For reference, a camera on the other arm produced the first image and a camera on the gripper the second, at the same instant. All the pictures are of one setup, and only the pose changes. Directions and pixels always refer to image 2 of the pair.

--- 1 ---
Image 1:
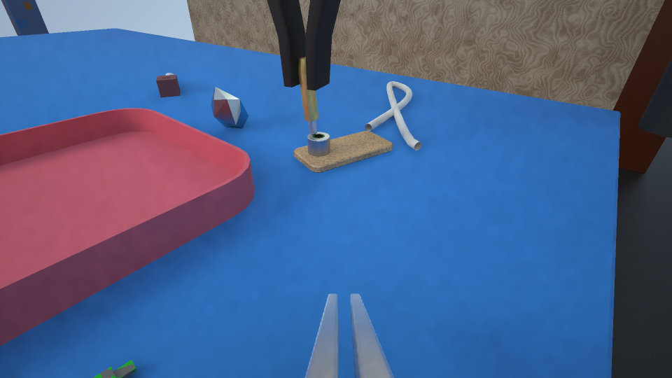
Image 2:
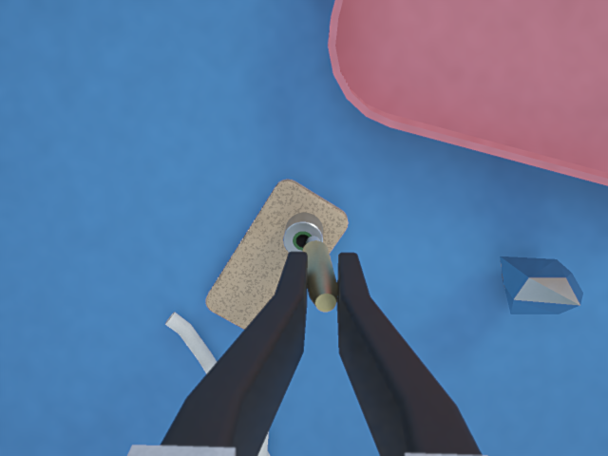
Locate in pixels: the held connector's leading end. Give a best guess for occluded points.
(313, 241)

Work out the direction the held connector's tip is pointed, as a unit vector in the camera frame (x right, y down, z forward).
[-0.07, -0.36, 0.93]

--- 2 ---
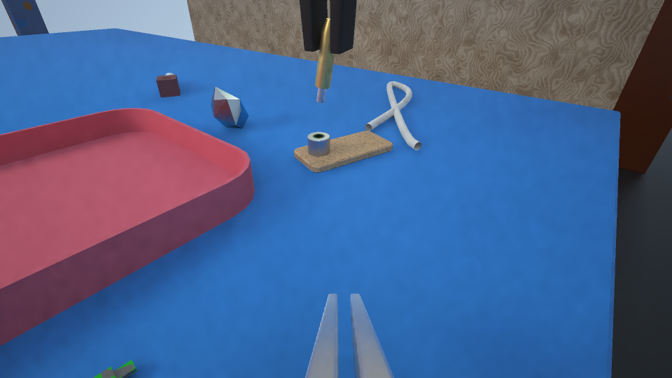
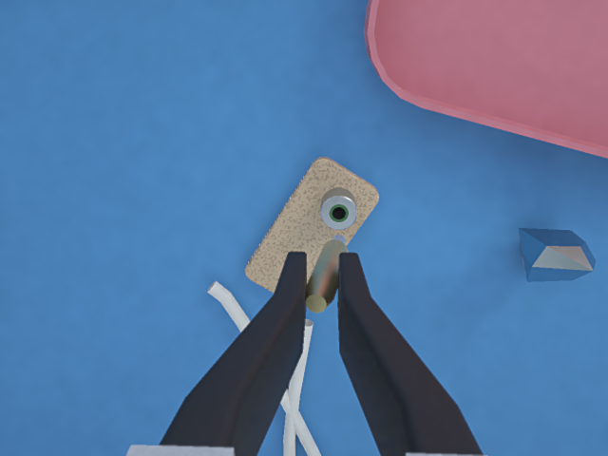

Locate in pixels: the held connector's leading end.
(339, 240)

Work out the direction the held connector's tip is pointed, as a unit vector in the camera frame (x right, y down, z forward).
[0.20, -0.37, 0.91]

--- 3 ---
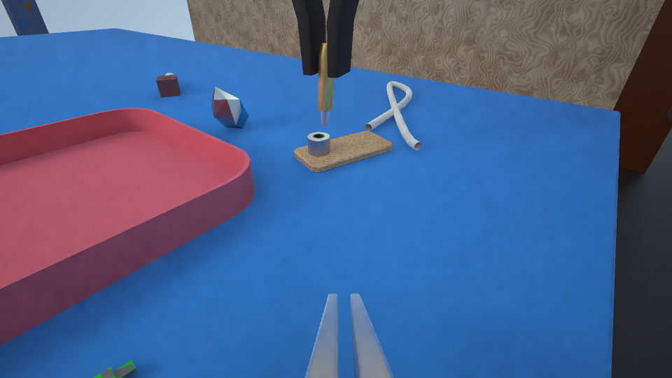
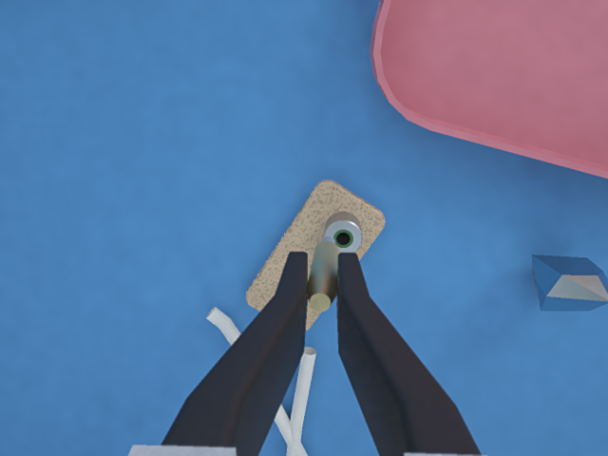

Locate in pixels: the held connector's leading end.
(328, 242)

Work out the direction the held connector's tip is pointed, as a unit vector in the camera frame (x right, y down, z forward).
[0.09, -0.35, 0.93]

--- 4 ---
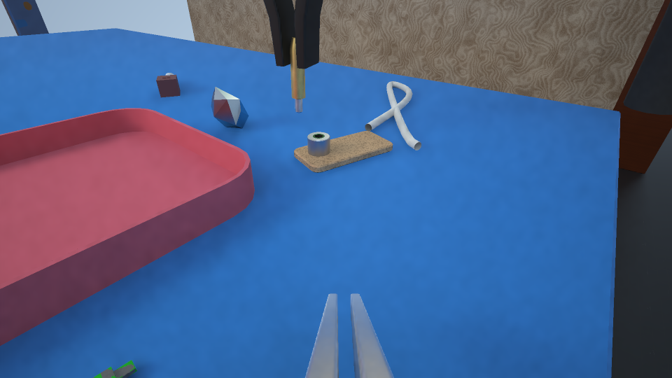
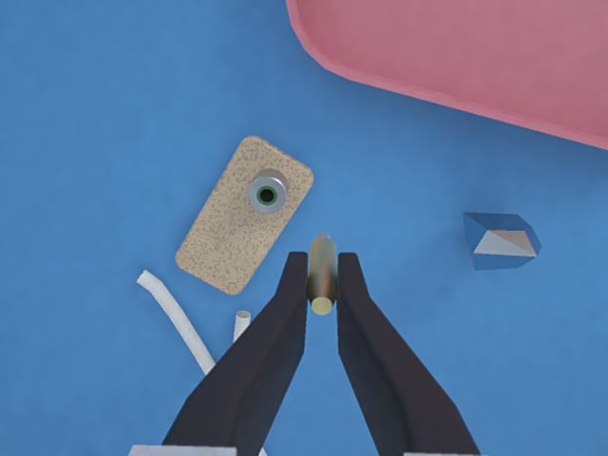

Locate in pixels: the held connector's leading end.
(323, 236)

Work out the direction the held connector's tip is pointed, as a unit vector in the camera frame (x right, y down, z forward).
[0.04, -0.42, 0.91]

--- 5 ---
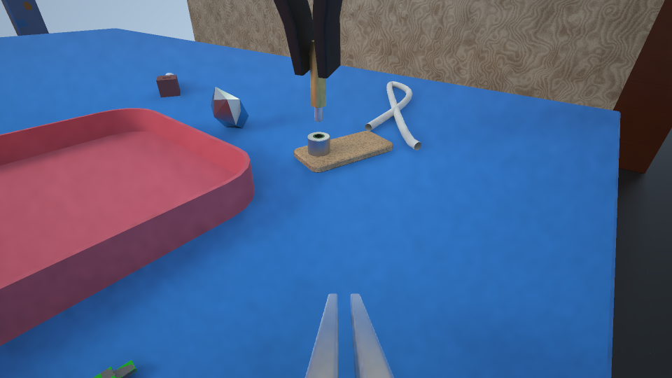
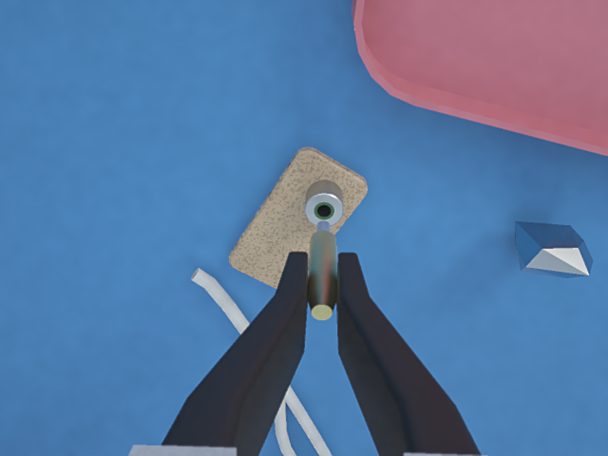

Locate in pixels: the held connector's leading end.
(323, 225)

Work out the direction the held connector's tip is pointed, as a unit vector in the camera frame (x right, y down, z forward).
[0.04, -0.55, 0.84]

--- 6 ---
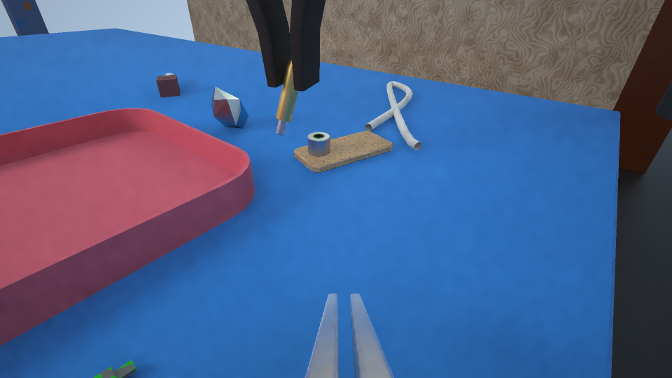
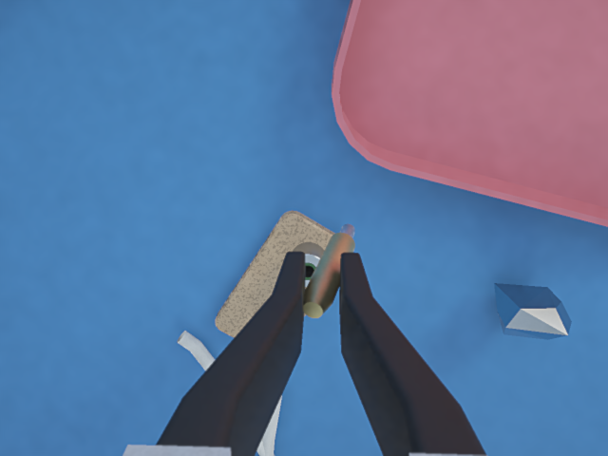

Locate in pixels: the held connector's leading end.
(348, 228)

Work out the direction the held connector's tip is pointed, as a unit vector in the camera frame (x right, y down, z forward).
[0.29, -0.51, 0.81]
